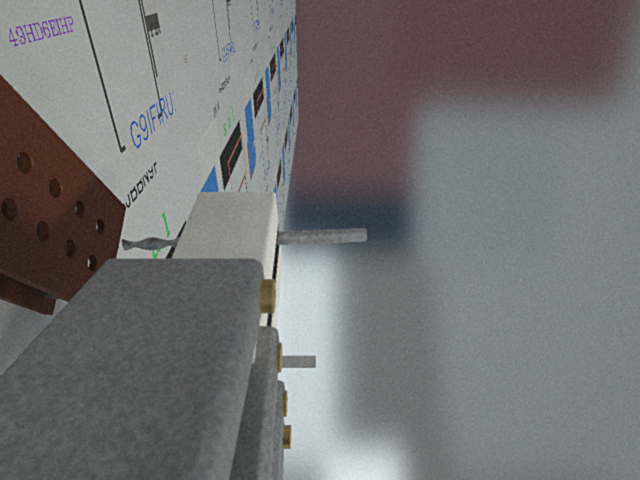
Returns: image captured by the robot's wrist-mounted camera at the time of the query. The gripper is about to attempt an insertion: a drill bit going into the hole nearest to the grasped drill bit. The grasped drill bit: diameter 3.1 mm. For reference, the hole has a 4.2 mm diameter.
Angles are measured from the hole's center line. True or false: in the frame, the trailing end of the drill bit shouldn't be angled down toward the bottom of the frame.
False
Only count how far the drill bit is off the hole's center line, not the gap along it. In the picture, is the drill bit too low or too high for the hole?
It's too high in the picture.
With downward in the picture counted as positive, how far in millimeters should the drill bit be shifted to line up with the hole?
+0.9 mm
